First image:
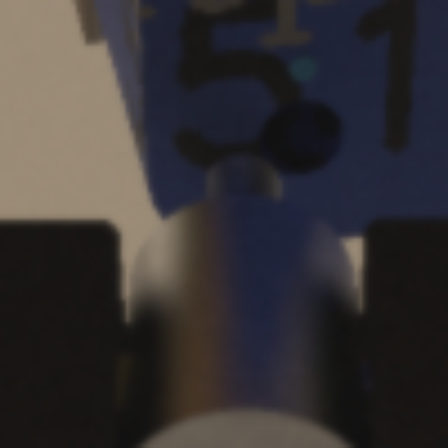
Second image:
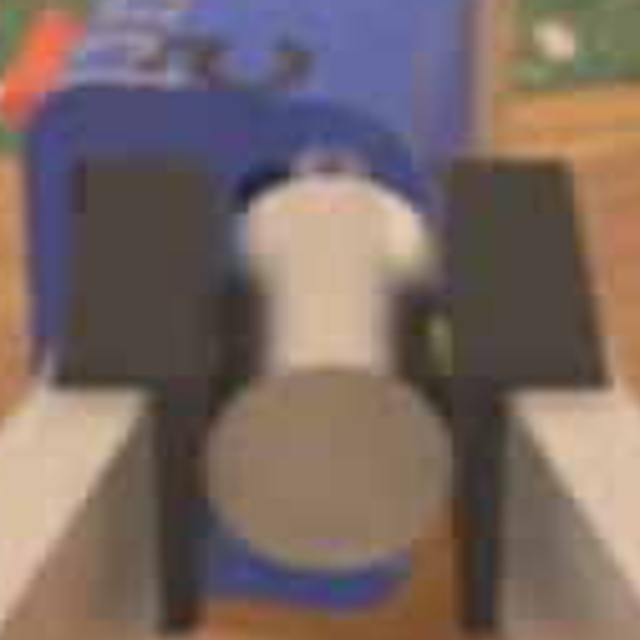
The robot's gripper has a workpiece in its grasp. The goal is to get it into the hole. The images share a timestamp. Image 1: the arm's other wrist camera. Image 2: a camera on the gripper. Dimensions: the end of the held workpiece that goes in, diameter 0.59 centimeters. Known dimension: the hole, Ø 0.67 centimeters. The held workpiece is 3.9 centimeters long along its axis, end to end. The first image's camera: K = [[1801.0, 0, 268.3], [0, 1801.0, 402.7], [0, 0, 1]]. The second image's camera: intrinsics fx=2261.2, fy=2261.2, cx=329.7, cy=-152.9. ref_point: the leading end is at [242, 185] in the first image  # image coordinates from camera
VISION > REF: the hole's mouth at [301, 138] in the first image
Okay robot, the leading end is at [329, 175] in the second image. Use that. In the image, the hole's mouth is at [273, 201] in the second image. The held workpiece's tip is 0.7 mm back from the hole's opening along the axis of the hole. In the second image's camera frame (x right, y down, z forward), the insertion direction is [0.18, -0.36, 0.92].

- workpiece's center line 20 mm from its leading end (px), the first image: [243, 334]
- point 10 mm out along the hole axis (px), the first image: [330, 205]
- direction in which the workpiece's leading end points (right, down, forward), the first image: [-0.02, -0.62, 0.79]
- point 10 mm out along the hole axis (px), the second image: [247, 263]
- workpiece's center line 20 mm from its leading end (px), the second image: [329, 310]
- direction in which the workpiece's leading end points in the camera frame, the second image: [0.00, -0.36, 0.93]
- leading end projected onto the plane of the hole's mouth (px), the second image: [330, 171]
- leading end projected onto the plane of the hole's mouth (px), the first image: [240, 180]
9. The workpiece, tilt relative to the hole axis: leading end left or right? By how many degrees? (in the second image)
10 degrees left
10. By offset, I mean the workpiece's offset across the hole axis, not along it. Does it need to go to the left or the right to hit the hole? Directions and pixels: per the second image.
left
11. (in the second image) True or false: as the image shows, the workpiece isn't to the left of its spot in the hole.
True
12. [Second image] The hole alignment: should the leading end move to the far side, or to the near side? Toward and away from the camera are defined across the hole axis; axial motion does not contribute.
far side
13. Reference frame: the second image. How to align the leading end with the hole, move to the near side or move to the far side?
far side
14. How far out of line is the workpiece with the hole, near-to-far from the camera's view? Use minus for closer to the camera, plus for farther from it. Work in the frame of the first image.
+1.6 mm
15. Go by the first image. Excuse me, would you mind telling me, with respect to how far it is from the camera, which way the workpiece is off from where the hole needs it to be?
Too far from the camera
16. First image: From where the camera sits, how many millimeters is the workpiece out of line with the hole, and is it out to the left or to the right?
5.7 mm, to the left
